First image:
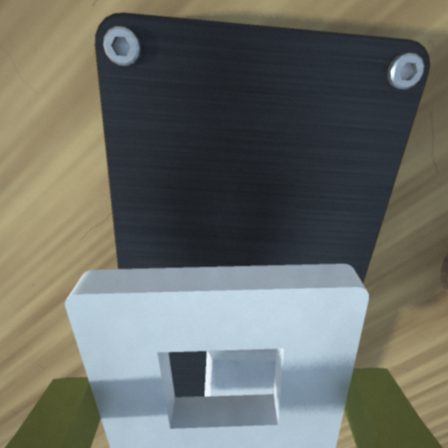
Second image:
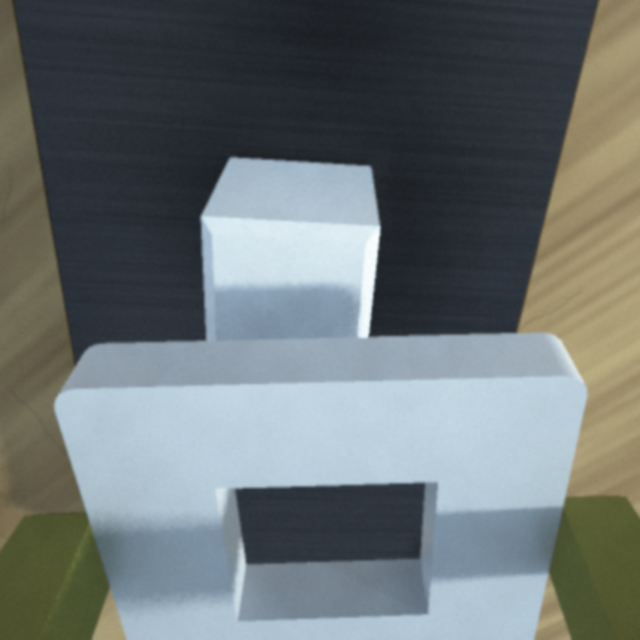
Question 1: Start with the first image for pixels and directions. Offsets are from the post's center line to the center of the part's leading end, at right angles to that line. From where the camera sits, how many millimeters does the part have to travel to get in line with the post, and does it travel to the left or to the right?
3.9 mm, to the right
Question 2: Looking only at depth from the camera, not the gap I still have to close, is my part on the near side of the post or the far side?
It's on the near side.
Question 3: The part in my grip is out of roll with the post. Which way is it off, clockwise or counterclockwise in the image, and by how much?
Counterclockwise, by 5°.
